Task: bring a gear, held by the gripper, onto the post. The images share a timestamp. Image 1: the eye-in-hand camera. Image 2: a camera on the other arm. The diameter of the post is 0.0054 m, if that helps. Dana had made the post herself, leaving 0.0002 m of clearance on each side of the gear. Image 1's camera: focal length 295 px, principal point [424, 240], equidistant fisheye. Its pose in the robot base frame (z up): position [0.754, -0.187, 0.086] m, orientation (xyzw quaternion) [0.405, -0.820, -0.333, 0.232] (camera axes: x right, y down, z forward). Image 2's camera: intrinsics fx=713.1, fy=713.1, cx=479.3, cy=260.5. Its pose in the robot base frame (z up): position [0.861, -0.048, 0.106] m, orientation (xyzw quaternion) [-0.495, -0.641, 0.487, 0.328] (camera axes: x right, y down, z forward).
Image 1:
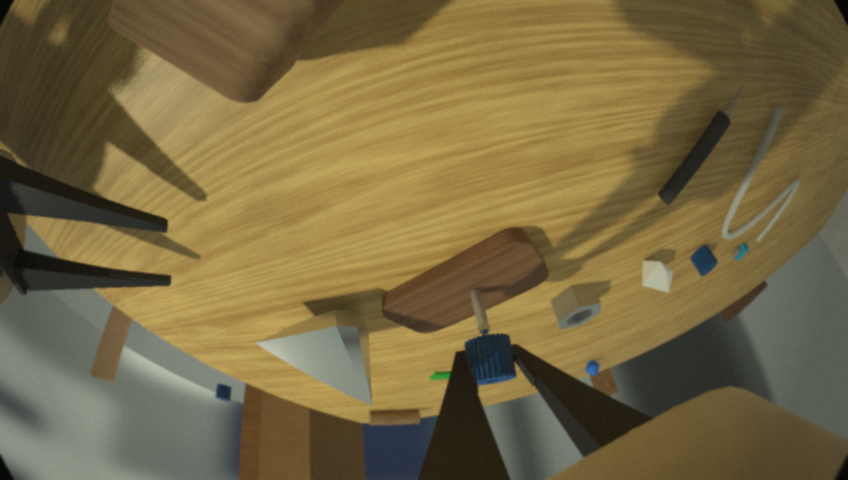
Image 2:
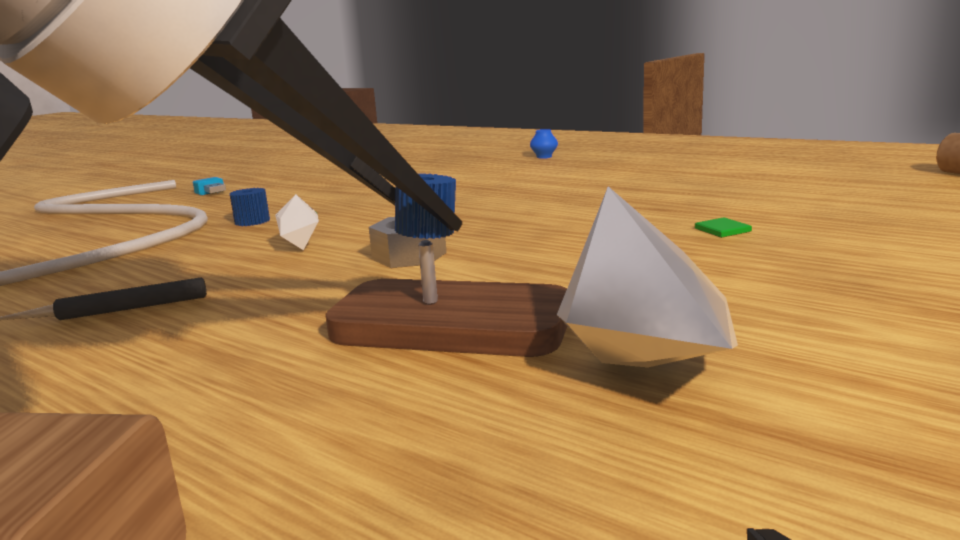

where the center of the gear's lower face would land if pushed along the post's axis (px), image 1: [485, 333]
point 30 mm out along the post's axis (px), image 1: [499, 394]
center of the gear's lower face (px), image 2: [424, 231]
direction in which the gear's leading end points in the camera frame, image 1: [-0.06, -0.81, 0.59]
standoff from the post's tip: 3.8 mm
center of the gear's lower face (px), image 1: [487, 340]
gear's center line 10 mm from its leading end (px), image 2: [425, 204]
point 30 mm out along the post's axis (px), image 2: [417, 159]
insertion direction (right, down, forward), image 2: [0.06, 0.95, 0.31]
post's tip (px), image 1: [485, 333]
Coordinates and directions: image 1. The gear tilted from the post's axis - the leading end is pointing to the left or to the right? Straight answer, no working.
right
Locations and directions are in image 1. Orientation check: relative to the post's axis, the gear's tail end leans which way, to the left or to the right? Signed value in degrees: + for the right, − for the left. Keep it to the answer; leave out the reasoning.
-4
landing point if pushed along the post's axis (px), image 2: [425, 241]
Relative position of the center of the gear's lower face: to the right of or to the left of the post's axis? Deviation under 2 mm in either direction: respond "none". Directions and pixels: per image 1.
none
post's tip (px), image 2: [425, 241]
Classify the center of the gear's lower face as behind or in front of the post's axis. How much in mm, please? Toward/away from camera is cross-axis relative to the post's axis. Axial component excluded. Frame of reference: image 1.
0.0 mm
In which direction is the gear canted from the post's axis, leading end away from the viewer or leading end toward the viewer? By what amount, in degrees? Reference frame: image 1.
toward, 5°
